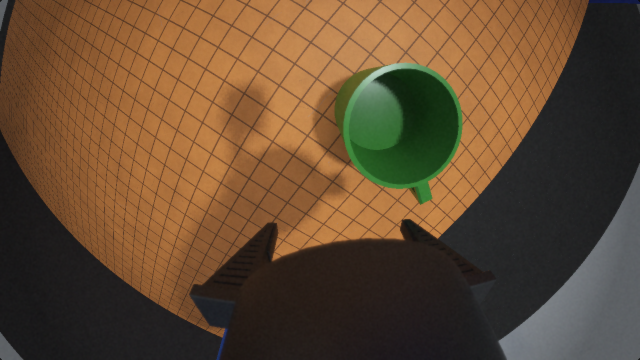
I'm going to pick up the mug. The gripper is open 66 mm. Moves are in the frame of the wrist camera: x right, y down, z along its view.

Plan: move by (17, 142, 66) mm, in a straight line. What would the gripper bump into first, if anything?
Nothing

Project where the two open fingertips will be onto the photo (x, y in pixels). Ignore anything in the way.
(314, 348) and (379, 344)

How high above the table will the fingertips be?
124 mm
